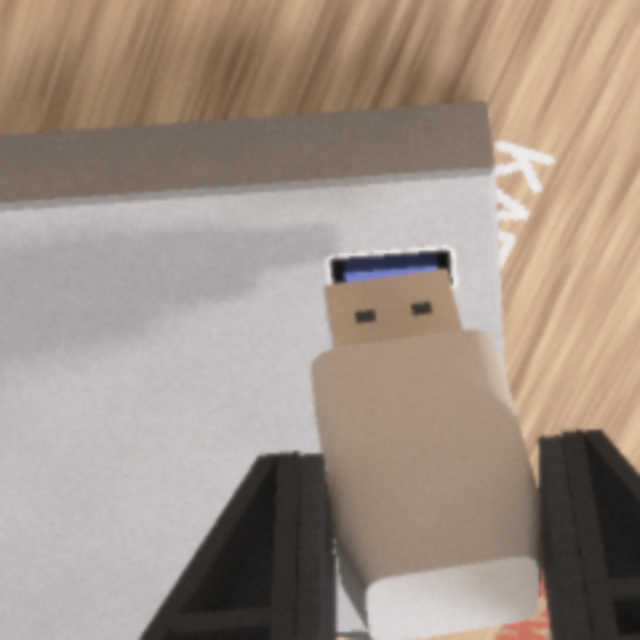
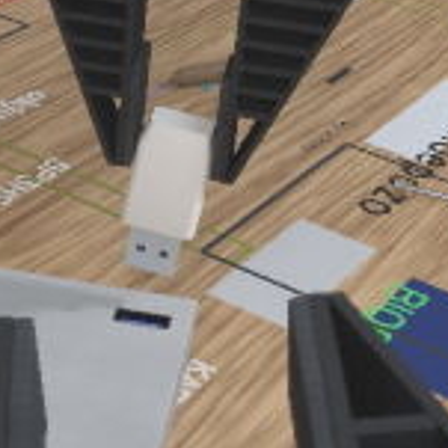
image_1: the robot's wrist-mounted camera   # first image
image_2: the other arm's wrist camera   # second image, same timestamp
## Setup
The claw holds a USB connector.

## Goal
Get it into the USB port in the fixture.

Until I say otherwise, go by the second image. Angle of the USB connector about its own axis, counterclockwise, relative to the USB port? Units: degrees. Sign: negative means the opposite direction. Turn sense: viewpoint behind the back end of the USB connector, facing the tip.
-1

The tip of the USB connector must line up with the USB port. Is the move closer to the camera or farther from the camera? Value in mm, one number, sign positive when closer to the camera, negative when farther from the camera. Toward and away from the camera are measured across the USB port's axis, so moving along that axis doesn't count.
6

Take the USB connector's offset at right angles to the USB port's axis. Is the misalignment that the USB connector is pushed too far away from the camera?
Yes

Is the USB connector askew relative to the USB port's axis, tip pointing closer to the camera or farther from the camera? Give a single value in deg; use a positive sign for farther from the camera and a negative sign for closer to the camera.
2

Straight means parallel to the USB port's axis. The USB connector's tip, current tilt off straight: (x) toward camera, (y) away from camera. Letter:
y

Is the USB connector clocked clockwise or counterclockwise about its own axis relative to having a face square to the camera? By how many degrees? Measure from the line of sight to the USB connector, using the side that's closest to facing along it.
Clockwise, 3 degrees

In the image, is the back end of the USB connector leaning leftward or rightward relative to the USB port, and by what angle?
Rightward, 6°

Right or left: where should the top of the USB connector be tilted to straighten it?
left

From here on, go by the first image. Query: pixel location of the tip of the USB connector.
[386, 293]

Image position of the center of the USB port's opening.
[391, 272]

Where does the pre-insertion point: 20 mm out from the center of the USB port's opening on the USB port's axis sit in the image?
[397, 399]

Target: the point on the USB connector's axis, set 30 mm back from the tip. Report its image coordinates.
[435, 517]

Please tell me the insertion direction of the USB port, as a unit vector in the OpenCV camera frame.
[-0.09, -0.55, 0.83]

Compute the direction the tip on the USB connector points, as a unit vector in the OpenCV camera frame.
[-0.20, -0.57, 0.80]

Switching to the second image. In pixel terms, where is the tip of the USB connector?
[149, 265]

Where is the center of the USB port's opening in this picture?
[142, 318]

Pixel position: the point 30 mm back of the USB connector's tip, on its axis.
[175, 156]

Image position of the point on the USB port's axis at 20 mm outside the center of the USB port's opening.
[150, 244]

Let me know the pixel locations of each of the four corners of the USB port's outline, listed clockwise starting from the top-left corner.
[117, 308], [170, 317], [167, 329], [113, 320]

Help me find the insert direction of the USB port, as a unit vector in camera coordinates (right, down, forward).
[-0.12, 0.90, 0.42]

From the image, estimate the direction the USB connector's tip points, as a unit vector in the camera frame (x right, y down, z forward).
[-0.22, 0.86, 0.45]

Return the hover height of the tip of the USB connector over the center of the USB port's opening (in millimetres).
11 mm

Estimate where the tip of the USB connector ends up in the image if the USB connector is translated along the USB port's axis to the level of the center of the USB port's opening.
[145, 305]

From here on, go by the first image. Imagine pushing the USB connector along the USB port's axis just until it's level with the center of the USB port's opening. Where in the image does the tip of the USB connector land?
[384, 229]
